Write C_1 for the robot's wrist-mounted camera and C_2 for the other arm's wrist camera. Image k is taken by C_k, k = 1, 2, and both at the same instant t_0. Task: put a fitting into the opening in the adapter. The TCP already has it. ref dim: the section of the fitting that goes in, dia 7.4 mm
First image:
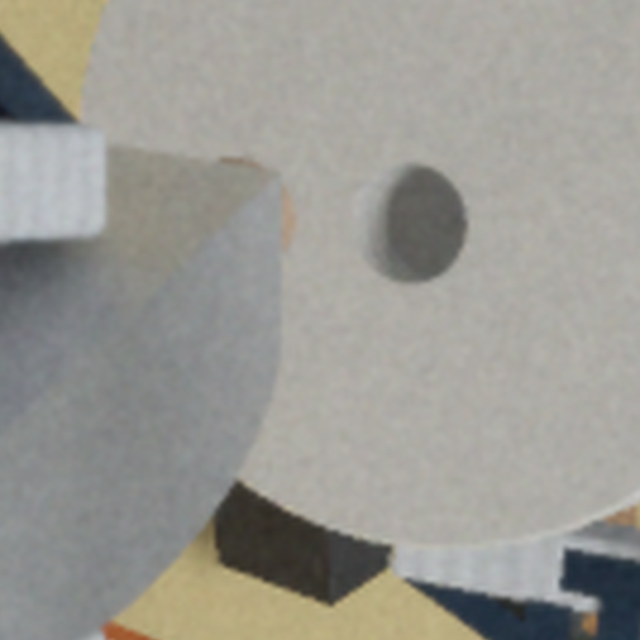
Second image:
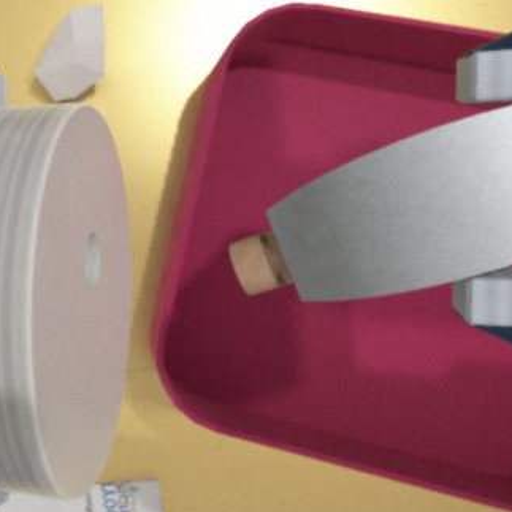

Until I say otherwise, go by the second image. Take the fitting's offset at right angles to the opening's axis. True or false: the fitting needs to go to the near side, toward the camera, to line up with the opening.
True
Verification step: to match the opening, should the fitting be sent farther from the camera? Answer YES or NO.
NO
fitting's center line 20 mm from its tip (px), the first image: [100, 343]
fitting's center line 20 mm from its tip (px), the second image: [395, 219]
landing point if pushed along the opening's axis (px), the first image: [368, 205]
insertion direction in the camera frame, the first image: [0.55, 0.00, 0.83]
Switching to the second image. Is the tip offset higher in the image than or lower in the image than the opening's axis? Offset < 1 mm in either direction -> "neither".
neither
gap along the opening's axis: 19.7 mm
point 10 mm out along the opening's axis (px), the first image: [350, 226]
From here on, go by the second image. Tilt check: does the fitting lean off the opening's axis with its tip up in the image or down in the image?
down
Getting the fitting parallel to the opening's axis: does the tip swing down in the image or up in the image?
up
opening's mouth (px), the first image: [409, 223]
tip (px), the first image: [243, 210]
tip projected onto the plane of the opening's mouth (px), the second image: [98, 265]
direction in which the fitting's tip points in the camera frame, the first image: [0.50, -0.36, 0.79]
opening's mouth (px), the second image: [93, 261]
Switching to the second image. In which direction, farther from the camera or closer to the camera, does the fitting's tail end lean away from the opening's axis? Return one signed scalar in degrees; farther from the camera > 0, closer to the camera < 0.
-6
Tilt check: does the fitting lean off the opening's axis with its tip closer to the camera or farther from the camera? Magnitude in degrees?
6 deg farther
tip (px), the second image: [239, 269]
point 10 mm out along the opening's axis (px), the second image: [163, 263]
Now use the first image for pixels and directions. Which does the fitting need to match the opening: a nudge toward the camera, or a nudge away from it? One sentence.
It needs a nudge toward the camera.
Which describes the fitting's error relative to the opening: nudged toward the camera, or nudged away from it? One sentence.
It's nudged away from the camera.
